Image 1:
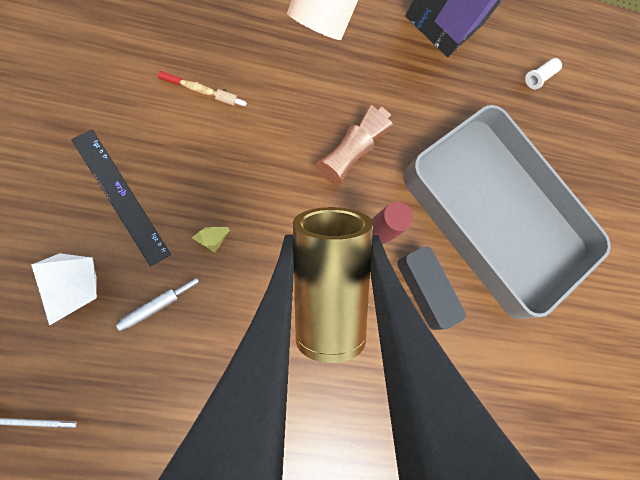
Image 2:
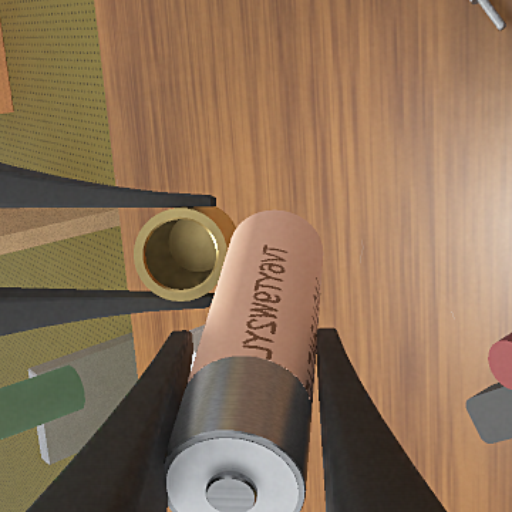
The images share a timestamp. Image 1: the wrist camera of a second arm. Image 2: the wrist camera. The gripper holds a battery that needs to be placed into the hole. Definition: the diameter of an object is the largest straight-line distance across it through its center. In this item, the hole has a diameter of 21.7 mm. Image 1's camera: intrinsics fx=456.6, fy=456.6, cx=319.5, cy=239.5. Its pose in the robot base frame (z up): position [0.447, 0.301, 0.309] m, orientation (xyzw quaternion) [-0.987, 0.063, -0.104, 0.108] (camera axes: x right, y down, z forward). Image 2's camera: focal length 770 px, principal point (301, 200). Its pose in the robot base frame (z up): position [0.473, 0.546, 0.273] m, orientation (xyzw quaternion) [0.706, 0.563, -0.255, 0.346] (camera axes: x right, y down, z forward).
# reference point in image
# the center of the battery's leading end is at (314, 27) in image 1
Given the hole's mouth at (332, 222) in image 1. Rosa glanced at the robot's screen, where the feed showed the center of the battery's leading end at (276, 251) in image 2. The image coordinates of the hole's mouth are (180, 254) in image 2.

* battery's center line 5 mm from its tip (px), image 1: (319, 13)

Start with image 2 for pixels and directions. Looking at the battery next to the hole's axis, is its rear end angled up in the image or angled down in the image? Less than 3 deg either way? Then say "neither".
down

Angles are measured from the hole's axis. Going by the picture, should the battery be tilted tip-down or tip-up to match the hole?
tip-down
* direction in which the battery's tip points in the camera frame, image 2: [0.06, -0.42, 0.90]
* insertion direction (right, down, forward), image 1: [0.00, 0.90, 0.44]

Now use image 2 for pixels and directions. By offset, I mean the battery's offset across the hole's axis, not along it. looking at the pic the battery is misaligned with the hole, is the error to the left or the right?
to the right

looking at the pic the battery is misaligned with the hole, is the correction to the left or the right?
to the left

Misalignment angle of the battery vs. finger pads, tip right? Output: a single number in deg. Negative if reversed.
+5
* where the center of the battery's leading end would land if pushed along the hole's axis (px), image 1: (314, 192)
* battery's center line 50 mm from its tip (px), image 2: (249, 397)
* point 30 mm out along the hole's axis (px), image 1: (334, 138)

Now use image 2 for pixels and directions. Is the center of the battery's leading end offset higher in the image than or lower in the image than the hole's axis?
higher

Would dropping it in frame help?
Yes

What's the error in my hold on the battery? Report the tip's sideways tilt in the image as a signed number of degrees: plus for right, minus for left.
4°

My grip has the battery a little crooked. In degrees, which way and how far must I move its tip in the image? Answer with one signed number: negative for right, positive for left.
4°
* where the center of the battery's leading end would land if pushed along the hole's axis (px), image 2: (279, 232)
